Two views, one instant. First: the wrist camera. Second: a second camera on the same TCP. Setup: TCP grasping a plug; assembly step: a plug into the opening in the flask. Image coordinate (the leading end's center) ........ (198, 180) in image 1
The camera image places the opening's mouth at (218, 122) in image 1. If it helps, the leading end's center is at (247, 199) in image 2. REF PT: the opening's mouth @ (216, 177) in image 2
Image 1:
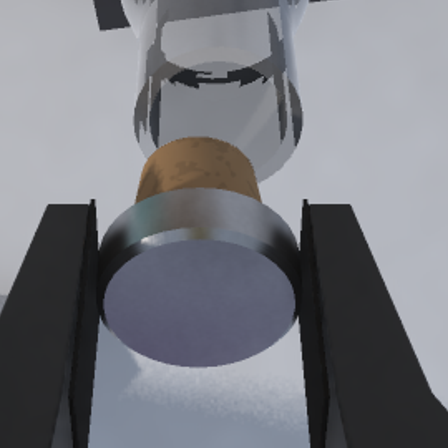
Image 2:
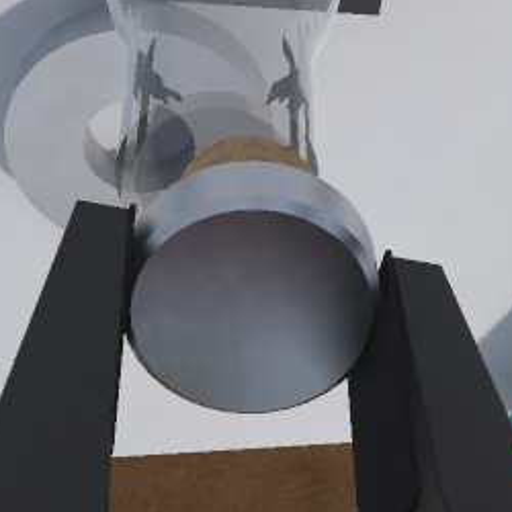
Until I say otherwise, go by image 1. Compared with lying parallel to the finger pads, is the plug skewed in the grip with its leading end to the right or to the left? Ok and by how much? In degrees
0°
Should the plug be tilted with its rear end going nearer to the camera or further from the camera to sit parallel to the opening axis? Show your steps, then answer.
If it were straight, the plug would be seen about 34° from end-on
It's seen about 42° from end-on
Its rear end leans 42 - 34 = 8° further from the camera, so its leading end points nearer to the camera
Answer: nearer
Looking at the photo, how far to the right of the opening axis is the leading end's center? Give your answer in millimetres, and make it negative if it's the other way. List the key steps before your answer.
Leading end at (198, 180), opening at (218, 122)
Gap along the axis ≈ 8.4 mm
Pushed straight in, it lands at (198, 146)
Its miss has a component of 20.5 px to the left
Scale that way ≈ 7.11 px/mm
Offset = 20.5 / 7.11 = 2.9 mm
Answer: -2.9
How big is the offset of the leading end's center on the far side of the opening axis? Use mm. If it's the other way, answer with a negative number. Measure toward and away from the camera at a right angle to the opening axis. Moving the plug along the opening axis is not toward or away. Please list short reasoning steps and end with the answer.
Image 1: leading end at (198, 180), opening at (218, 122)
Image 2: leading end at (247, 199), opening at (216, 177)
Let g be the gap along the axis, d the offset away from image 1's camera, and s the offset to the right in image 1
s ≈ -2.9 mm
In image 1 it looks 7.7 mm out along the axis: 0.52 g + 0.85 d + 0.01 s = 7.7
In image 2 it looks 2.2 mm out along the axis: 0.59 g - 0.8 d - 0.13 s = 2.2
Solving: g = 8.4 mm, d = 3.9 mm
Answer: 3.9
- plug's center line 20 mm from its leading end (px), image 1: (199, 288)
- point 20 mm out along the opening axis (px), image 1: (220, 206)
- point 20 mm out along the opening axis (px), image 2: (212, 289)
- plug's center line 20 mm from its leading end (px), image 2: (251, 297)
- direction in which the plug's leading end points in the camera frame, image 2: [-0.02, -0.57, 0.82]
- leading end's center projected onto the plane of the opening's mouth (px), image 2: (247, 155)
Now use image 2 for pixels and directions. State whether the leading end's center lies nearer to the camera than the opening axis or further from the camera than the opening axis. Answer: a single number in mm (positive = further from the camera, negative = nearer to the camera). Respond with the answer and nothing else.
-3.3
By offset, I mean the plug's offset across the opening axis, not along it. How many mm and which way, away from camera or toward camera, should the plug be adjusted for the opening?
3.3 mm away from the camera.
